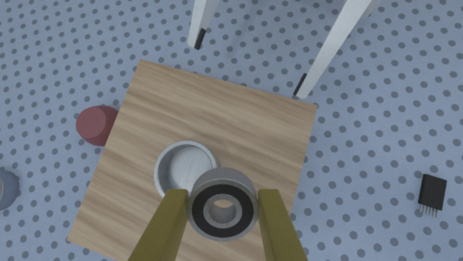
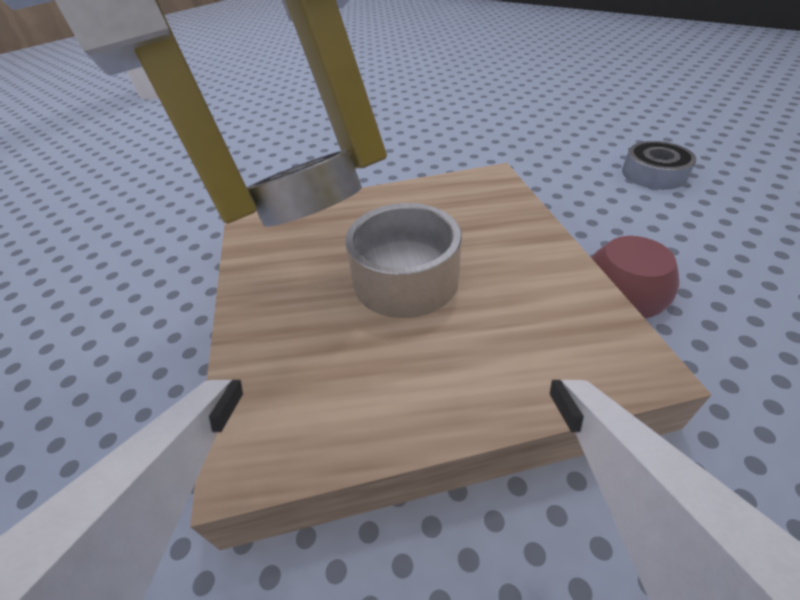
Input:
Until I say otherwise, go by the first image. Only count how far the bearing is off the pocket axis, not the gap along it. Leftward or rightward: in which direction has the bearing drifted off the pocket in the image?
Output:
Rightward
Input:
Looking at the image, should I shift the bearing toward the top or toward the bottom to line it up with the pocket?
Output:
Shift it toward the top of the image.
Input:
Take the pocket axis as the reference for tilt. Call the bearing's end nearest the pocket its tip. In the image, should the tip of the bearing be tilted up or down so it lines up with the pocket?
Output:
down
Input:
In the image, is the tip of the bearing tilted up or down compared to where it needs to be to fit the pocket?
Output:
up
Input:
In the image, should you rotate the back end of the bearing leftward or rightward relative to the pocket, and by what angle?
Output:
Leftward, 4°
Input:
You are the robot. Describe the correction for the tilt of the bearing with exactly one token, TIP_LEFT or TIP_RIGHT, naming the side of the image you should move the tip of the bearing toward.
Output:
TIP_RIGHT
